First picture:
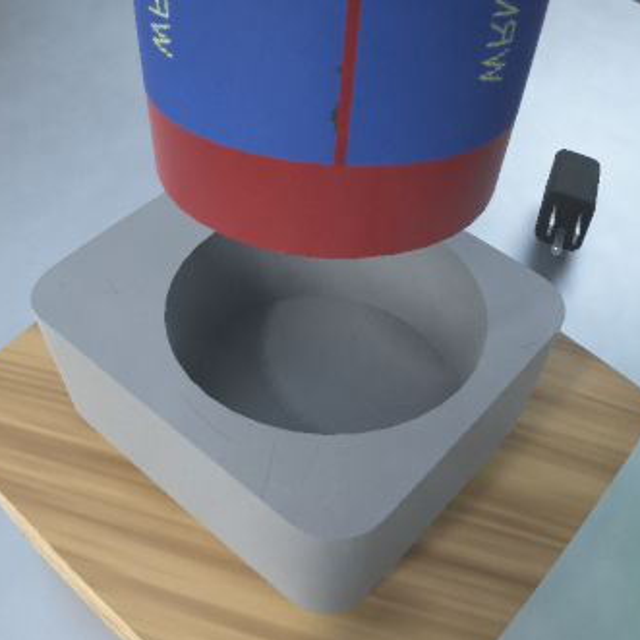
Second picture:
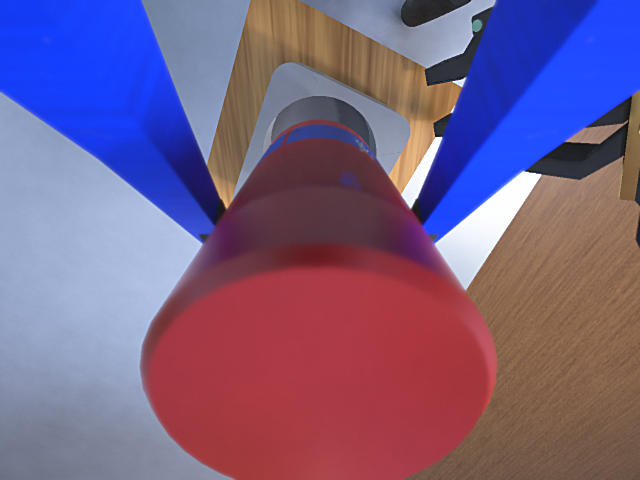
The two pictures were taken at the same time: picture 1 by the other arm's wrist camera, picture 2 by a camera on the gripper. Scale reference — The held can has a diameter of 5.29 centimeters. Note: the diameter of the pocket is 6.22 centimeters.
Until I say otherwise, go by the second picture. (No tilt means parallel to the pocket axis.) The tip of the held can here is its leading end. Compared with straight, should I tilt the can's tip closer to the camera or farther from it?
Closer to the camera.
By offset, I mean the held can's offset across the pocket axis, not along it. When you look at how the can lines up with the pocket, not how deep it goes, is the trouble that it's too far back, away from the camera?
Yes
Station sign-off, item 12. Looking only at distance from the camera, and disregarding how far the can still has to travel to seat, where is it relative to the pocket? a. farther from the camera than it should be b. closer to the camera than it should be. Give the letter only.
a
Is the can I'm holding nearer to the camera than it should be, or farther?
It's farther than it should be.
